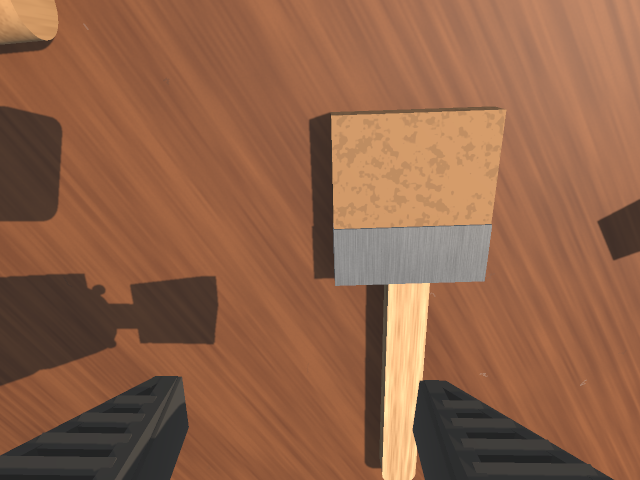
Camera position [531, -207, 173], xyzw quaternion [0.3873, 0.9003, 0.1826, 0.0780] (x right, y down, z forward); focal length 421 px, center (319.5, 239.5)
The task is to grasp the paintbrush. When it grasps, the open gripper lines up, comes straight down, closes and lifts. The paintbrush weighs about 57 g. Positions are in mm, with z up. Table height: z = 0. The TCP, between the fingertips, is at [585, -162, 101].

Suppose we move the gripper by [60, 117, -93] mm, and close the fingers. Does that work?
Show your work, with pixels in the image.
Open fingertips: [346, 450] and [440, 452]
Their height above the table: 8 mm
Way in: clear.
The fingers overlap it by 4 mm from their tips.
Width at the pads: 18 mm
Once gripped, the pads press on it head-on.
Weight: about 57 g
Center of mass: [406, 275], 106 mm horizontally from the middle of where it's gripped
The pads can hold that.
Answer: Yes

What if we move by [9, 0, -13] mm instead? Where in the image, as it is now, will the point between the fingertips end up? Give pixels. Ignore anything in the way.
[279, 384]

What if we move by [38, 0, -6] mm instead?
[202, 470]

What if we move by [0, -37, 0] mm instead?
[165, 306]

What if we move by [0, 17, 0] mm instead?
[354, 442]
